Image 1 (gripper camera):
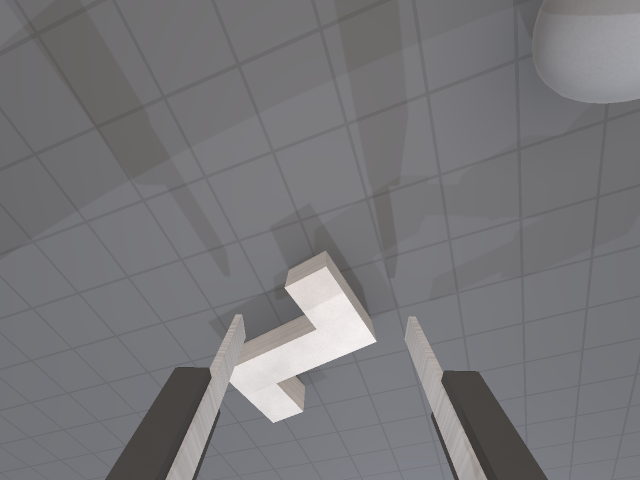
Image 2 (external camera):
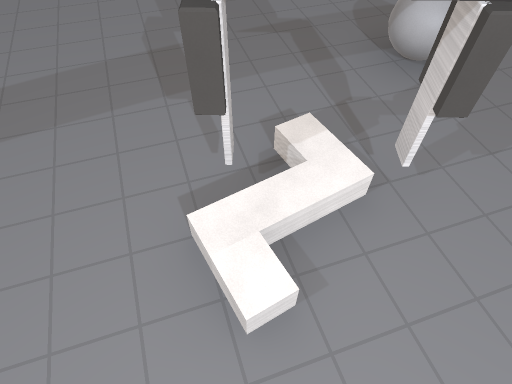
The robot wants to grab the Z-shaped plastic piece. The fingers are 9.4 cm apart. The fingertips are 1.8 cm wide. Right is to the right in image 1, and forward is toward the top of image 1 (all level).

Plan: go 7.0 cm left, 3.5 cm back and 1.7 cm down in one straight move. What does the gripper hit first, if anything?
The Z-shaped plastic piece
